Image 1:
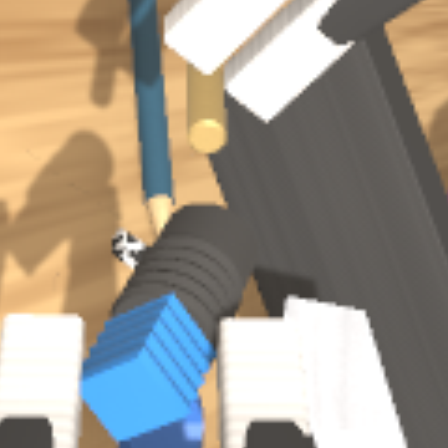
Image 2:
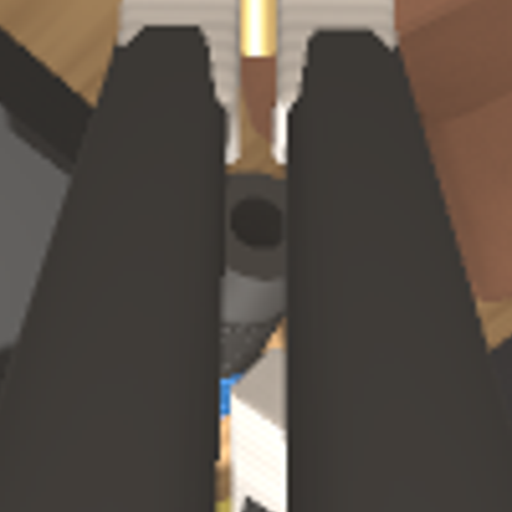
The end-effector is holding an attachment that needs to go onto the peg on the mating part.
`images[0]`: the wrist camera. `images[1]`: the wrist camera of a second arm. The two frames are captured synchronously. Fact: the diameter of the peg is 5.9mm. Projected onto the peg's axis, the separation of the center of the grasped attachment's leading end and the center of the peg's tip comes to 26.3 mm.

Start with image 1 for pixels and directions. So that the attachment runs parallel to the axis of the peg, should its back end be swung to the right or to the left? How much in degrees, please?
17 deg right
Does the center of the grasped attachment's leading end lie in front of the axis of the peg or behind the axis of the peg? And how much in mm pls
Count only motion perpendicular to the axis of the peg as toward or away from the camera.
0.0 mm
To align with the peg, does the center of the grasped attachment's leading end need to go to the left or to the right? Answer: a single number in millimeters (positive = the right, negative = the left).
0.0
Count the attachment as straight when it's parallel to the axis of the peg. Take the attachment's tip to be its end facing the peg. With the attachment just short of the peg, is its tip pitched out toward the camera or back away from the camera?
Back away from the camera
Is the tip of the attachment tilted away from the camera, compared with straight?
Yes
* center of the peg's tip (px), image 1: (206, 139)
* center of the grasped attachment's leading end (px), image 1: (210, 244)
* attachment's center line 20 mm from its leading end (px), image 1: (166, 328)
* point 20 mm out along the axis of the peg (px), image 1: (209, 217)
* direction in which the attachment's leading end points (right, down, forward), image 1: [0.26, -0.57, 0.78]
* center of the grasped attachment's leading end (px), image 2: (258, 223)
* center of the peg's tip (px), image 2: (259, 39)
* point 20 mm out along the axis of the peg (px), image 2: (259, 182)
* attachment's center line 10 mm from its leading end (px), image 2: (233, 272)
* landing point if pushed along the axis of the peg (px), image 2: (259, 39)
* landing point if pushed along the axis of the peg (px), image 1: (206, 139)
